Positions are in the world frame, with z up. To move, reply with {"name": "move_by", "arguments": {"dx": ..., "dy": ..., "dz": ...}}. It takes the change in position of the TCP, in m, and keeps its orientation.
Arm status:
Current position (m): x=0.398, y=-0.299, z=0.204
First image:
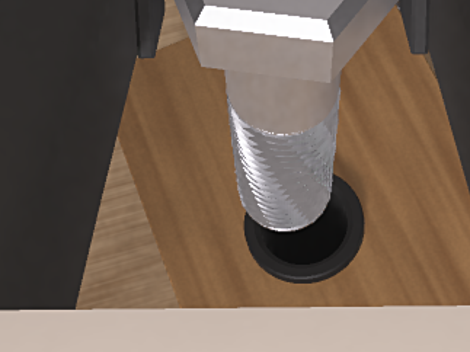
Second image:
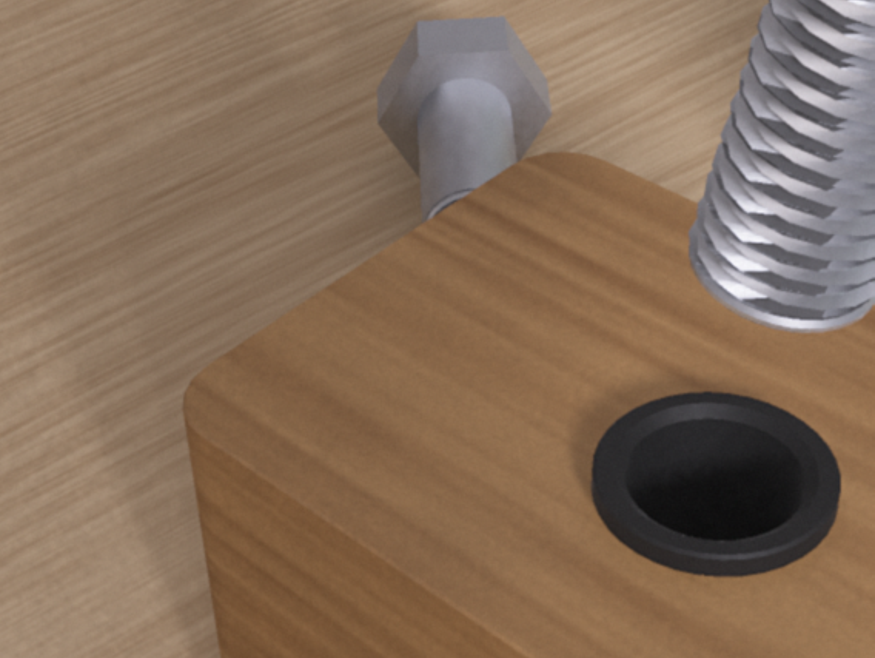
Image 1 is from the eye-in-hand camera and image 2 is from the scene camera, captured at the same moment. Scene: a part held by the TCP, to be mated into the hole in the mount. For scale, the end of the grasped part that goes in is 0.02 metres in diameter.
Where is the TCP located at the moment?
x=0.398, y=-0.299, z=0.204
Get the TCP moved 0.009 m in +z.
{"name": "move_by", "arguments": {"dx": 0.000, "dy": 0.000, "dz": 0.009}}
